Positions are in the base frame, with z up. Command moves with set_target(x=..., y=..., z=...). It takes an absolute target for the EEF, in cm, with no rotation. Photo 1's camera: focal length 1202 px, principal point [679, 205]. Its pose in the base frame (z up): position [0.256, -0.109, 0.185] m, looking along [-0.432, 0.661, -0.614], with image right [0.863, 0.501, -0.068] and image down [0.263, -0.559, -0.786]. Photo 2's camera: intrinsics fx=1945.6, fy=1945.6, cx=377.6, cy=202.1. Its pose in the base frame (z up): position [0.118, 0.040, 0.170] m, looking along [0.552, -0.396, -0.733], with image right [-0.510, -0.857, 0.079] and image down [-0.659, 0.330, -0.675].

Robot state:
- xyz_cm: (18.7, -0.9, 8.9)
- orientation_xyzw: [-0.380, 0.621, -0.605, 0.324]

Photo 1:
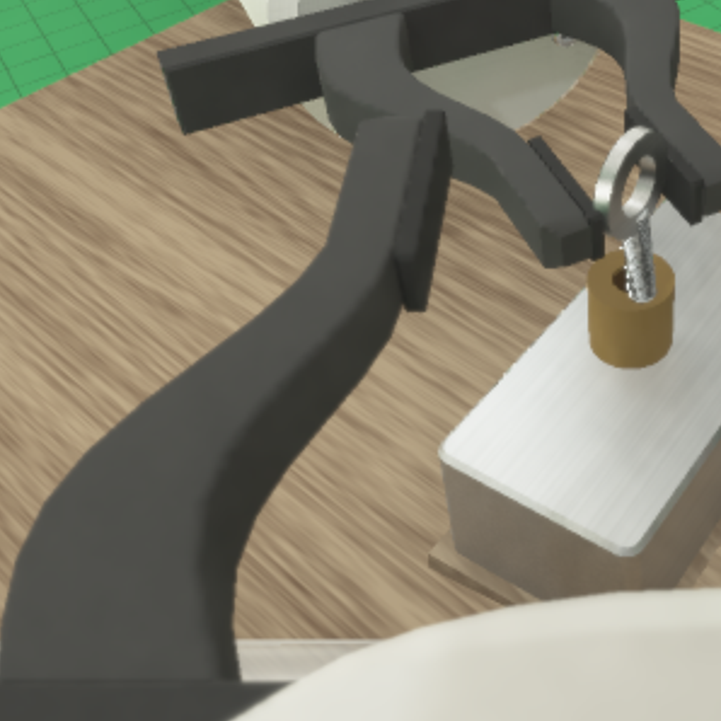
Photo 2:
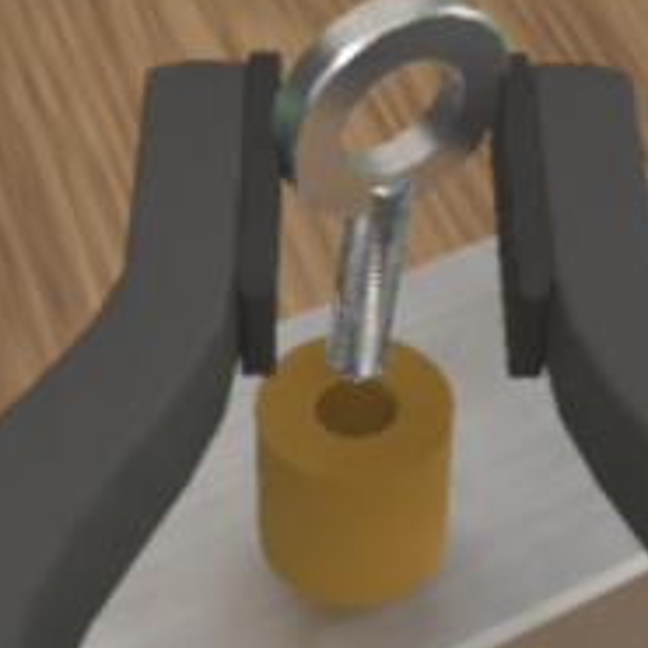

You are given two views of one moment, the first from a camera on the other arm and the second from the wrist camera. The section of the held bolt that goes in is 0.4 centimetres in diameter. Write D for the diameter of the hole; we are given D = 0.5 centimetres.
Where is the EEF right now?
(18.7, -0.9, 8.9)

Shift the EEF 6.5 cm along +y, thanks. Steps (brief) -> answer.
Now at (18.7, -0.9, 8.9)
Move by (0.0, 6.5, 0.0)
x: 18.7 + 0.0 = 18.7
y: -0.9 + 6.5 = 5.6
z: 8.9 + 0.0 = 8.9
Final answer: set_target(x=18.7, y=5.6, z=8.9)

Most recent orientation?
[-0.380, 0.621, -0.605, 0.324]

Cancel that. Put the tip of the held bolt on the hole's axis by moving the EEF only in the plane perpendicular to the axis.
set_target(x=18.4, y=-0.7, z=8.9)
